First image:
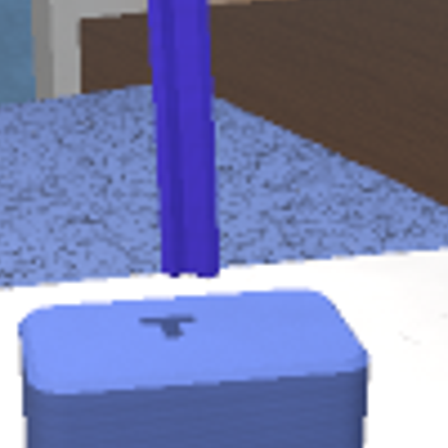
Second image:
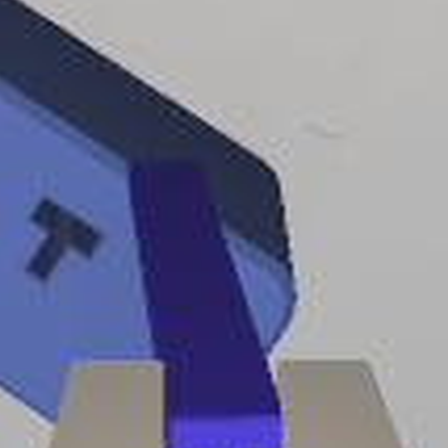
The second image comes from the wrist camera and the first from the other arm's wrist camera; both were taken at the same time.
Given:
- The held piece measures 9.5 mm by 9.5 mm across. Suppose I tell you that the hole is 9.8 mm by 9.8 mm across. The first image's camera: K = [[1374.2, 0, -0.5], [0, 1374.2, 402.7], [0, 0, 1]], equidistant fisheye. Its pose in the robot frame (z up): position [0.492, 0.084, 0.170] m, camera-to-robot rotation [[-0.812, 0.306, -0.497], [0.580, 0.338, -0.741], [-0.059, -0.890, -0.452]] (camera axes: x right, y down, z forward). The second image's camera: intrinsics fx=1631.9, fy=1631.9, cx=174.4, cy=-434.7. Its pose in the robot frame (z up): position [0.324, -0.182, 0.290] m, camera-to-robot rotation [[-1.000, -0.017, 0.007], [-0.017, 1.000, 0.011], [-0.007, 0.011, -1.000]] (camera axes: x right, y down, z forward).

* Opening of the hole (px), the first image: [170, 325]
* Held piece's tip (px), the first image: [197, 274]
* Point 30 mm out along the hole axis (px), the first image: [168, 167]
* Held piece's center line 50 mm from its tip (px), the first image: [184, 11]
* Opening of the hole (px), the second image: [54, 247]
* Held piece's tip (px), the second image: [162, 196]
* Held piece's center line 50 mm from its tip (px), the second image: [192, 322]
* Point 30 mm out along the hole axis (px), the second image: [34, 356]
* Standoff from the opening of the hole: 3.4 mm
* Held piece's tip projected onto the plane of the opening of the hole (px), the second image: [163, 186]
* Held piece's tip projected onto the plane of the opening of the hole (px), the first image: [197, 291]
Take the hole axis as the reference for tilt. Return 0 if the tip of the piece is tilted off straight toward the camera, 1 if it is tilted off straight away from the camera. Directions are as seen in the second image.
1
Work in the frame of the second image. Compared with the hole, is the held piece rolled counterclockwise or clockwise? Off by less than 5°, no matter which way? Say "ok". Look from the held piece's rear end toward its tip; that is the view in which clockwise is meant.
Counterclockwise
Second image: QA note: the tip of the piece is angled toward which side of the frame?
Left
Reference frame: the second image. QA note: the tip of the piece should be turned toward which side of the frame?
Right
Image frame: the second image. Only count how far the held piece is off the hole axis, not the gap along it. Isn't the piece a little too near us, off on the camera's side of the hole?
Yes
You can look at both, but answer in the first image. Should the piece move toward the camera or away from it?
toward
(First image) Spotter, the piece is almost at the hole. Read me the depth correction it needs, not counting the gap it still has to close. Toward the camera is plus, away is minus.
+16.3 mm
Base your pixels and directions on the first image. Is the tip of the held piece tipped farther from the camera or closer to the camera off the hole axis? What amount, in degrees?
Closer, 8°
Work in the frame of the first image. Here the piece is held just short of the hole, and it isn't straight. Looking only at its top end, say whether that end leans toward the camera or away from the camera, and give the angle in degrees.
Away from the camera, 8°
